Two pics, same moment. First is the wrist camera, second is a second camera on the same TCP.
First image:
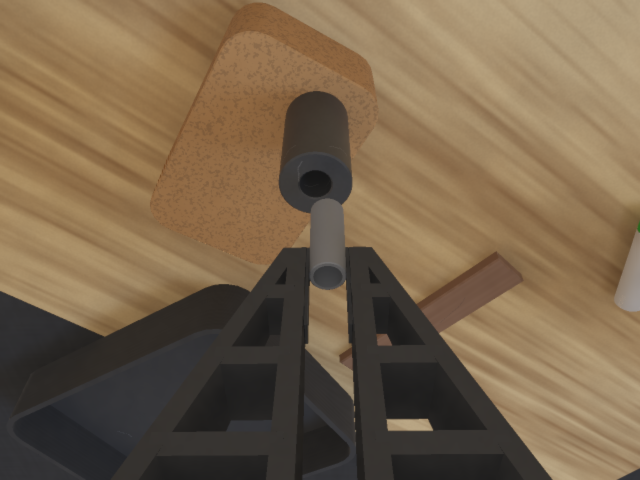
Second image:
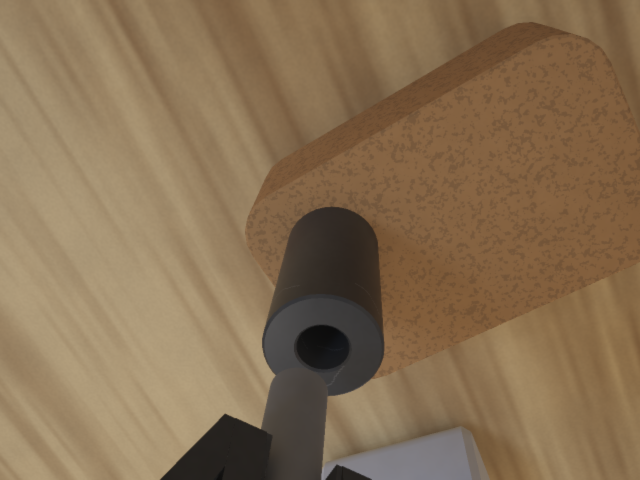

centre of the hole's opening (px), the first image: (315, 184)
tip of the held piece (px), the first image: (327, 212)
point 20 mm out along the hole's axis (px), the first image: (314, 239)
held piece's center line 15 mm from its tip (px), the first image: (327, 257)
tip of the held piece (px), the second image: (298, 391)
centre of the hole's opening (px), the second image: (322, 349)
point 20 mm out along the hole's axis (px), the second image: (311, 458)
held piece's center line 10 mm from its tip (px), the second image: (289, 453)
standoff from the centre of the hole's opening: 10.6 mm
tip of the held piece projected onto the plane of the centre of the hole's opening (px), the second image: (306, 340)
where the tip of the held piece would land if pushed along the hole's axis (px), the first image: (326, 184)
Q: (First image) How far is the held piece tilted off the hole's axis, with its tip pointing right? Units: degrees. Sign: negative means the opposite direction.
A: 0
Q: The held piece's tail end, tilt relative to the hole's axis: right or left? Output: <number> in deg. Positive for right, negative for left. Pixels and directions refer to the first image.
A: 0
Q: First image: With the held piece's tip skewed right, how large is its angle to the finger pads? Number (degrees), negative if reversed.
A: 0
